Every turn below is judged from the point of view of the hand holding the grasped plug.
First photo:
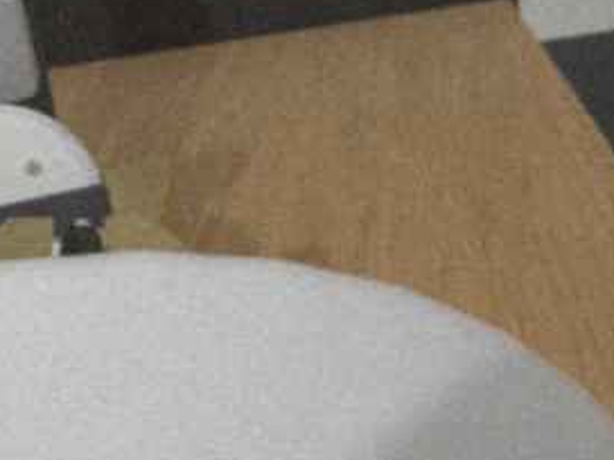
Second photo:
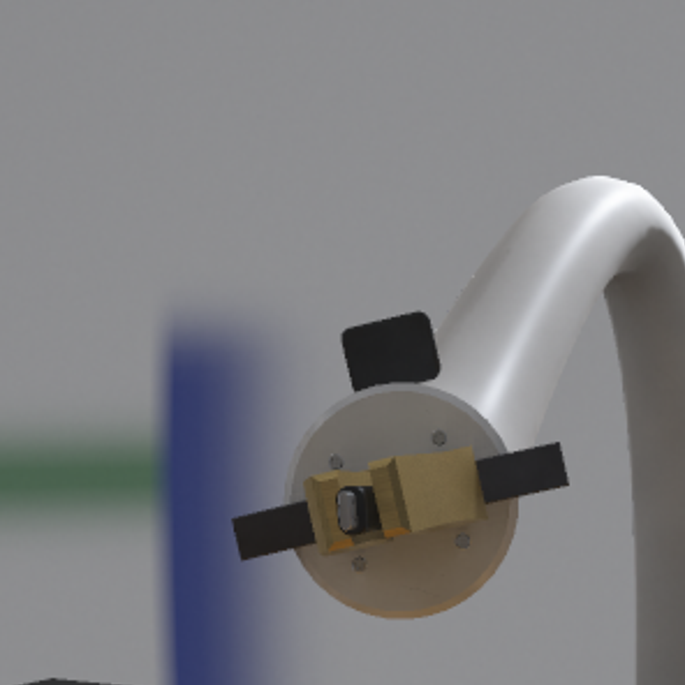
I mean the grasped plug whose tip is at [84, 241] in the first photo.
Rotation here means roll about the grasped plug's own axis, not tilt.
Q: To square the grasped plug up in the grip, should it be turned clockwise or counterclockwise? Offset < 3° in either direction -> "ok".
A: clockwise

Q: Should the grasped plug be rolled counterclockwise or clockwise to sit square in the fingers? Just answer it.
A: clockwise
